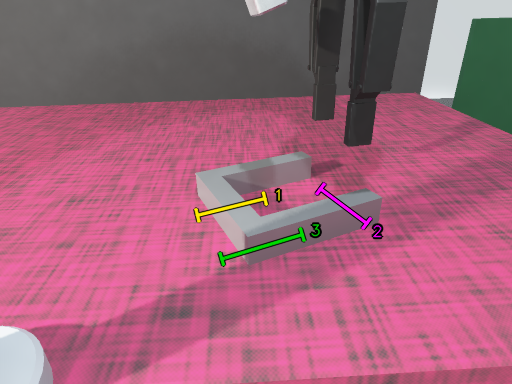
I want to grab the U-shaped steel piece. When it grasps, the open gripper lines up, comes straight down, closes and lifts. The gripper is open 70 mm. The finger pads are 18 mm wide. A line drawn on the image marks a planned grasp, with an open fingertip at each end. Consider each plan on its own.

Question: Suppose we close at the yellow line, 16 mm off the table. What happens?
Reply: It slips out of the fingers as they lift.

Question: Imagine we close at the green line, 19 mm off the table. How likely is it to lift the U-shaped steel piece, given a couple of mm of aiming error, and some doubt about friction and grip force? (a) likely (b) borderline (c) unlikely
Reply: c

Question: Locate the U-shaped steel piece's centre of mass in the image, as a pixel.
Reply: (268, 199)
